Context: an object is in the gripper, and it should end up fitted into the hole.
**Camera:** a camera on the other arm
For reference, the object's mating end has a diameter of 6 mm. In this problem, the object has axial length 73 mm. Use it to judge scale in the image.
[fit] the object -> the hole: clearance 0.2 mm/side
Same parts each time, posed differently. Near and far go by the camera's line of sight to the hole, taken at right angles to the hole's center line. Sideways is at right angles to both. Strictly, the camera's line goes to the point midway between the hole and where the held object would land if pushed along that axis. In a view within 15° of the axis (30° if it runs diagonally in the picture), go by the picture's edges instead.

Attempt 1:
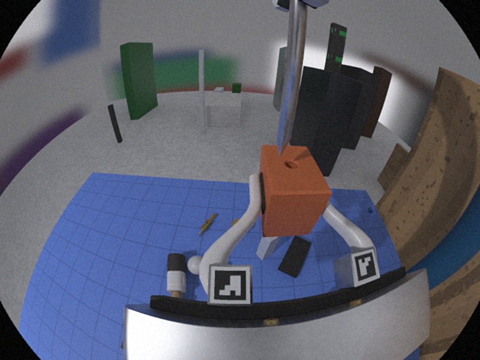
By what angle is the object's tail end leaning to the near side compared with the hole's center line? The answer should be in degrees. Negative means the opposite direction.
+2.2
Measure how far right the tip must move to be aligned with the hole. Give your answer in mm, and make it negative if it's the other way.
+6
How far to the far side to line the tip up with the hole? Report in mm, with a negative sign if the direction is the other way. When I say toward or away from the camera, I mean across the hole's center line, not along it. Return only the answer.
+8
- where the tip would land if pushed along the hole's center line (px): (277, 170)
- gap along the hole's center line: 8 mm

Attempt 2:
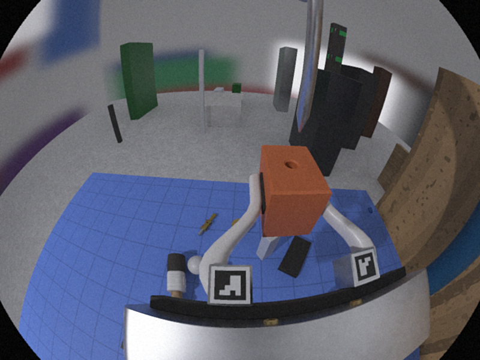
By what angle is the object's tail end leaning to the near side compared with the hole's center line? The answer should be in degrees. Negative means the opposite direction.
+4.4
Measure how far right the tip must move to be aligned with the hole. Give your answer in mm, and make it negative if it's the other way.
0
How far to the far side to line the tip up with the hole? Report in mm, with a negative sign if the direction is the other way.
-3
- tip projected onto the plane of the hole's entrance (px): (293, 161)
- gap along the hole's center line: 17 mm

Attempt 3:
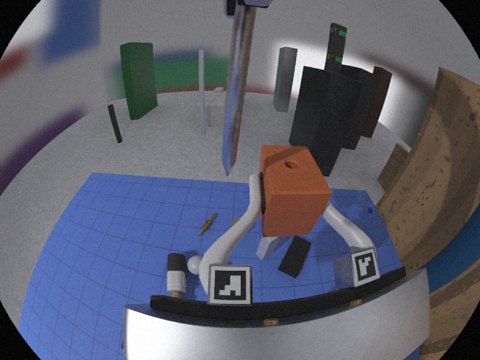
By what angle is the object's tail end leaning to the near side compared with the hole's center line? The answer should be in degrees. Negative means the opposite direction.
+1.0
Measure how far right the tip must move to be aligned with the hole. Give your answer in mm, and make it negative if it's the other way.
+29
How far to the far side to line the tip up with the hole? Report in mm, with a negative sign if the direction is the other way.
+17
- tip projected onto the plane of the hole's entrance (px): (227, 179)
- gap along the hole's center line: 2 mm

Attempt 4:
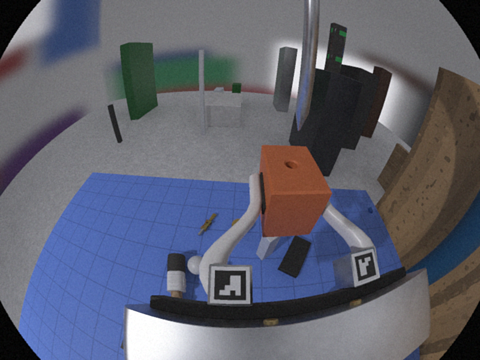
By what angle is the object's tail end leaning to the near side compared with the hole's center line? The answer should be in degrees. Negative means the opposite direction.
0.0
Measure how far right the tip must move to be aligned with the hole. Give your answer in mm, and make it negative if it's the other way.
0
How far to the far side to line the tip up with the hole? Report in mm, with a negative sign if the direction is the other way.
0
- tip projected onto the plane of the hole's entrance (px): (291, 163)
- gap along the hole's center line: 19 mm

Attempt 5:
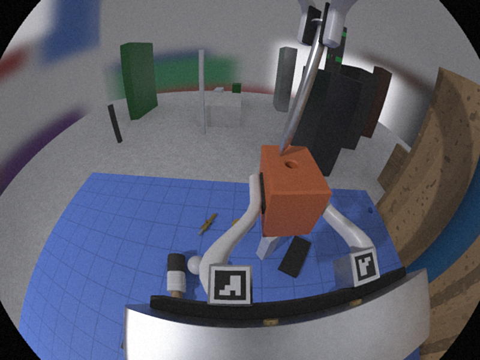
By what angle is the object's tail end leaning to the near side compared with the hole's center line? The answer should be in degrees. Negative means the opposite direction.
-11.3
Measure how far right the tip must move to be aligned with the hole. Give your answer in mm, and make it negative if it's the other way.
+7
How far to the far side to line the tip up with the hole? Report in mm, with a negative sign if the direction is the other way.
-5
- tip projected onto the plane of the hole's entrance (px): (279, 156)
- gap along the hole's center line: 0 mm

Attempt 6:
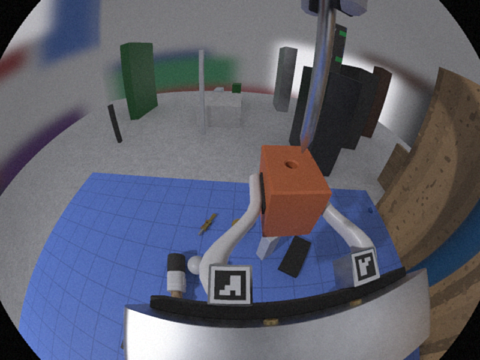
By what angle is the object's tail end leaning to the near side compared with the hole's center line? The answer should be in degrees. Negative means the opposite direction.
+9.1
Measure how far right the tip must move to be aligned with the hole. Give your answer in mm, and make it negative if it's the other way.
-4
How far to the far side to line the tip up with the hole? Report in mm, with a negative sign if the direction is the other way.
0
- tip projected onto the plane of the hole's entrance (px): (298, 166)
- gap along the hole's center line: 8 mm
